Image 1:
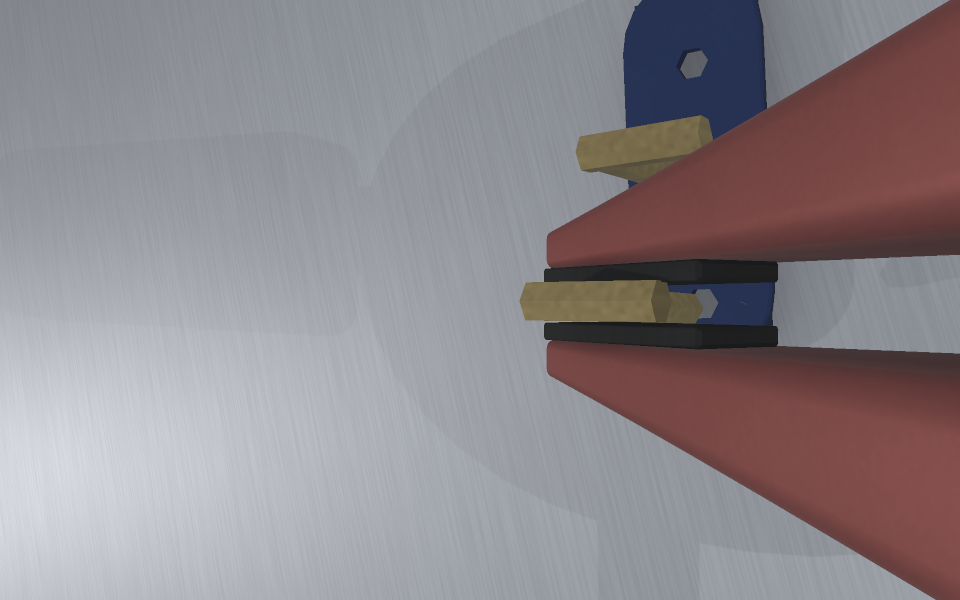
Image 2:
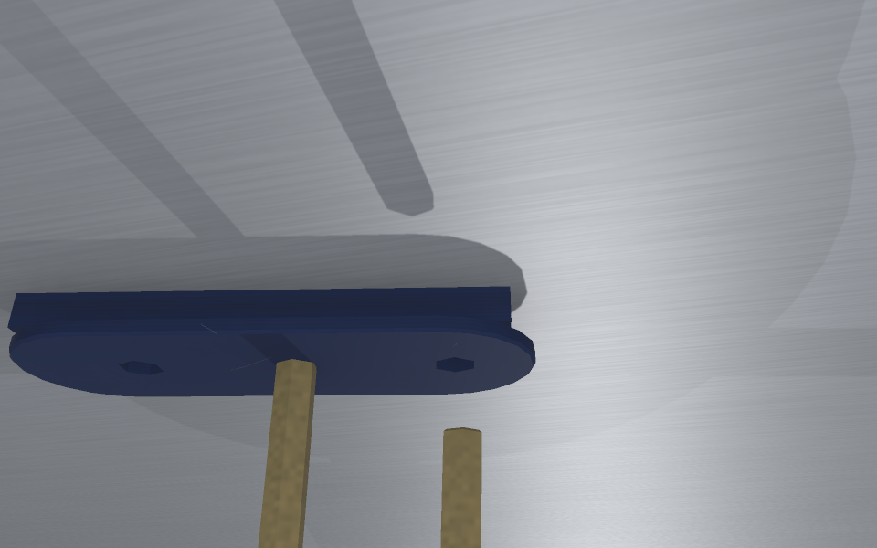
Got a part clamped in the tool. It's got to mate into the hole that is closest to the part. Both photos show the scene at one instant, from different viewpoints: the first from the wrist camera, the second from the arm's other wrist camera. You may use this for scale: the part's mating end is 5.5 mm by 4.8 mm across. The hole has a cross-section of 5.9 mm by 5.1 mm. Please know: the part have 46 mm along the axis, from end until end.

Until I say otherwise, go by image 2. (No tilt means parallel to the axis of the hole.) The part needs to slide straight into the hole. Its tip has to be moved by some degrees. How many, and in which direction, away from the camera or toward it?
2 degrees, away from the camera.

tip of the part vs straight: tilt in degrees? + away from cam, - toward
-2°

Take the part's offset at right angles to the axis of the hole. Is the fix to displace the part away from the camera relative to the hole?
Yes

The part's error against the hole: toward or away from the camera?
Toward

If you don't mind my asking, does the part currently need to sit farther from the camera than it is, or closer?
farther

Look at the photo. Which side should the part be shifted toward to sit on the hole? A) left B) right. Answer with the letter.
A

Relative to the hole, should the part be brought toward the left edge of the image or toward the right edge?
It should be brought toward the left edge.

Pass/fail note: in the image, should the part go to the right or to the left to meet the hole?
To the left
